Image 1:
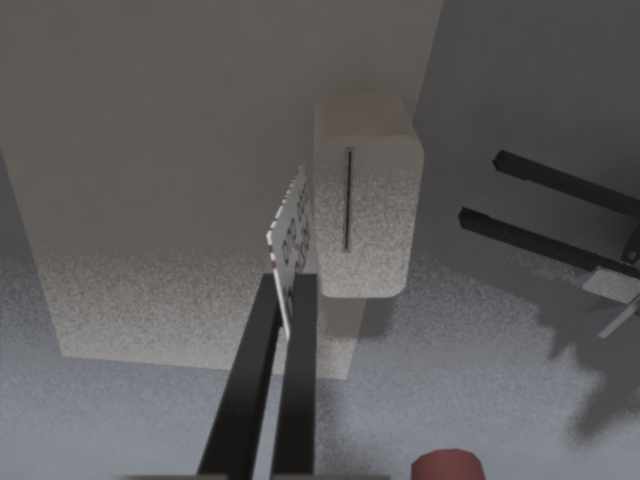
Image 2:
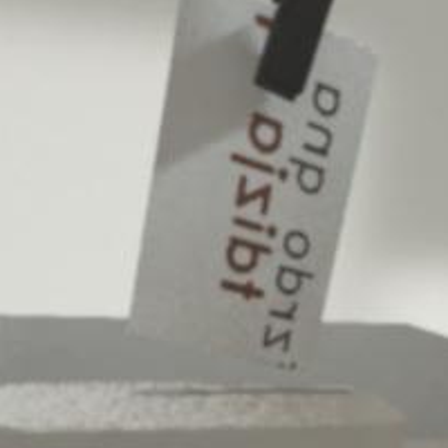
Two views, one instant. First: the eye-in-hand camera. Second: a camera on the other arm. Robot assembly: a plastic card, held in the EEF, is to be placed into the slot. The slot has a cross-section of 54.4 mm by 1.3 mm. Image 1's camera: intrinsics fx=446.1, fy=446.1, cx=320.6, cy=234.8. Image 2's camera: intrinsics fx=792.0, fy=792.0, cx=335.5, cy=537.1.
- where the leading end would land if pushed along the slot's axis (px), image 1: (311, 210)
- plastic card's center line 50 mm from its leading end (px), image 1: (298, 264)
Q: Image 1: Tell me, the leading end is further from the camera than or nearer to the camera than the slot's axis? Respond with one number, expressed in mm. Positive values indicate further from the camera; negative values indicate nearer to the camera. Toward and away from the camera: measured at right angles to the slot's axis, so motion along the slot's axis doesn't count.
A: 2.7
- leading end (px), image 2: (223, 354)
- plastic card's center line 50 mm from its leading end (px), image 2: (260, 163)
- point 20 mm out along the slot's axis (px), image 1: (350, 227)
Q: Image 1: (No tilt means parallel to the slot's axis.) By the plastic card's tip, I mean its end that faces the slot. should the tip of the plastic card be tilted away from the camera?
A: no
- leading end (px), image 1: (311, 216)
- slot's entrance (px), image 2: (249, 388)
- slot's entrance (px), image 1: (348, 204)
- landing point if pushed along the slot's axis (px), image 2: (223, 376)
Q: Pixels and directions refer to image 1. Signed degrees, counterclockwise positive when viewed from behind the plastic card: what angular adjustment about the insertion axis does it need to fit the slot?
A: -8
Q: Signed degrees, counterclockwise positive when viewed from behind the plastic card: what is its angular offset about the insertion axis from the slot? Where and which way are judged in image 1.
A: +8
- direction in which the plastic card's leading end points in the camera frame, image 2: [-0.22, 0.95, 0.23]
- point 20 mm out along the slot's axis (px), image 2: (250, 308)
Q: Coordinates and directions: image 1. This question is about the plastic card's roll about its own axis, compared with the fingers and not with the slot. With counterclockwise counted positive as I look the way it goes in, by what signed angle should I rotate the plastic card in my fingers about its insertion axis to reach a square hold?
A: -8°
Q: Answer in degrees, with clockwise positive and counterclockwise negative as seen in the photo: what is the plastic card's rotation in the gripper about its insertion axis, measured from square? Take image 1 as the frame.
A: -8°
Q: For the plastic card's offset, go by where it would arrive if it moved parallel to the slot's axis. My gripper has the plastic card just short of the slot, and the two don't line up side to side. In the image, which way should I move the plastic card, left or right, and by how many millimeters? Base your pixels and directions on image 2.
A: Right, 6.9 mm
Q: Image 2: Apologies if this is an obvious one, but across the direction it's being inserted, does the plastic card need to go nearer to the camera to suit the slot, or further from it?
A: nearer
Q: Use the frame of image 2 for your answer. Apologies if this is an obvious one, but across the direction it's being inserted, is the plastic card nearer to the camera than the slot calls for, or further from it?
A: further
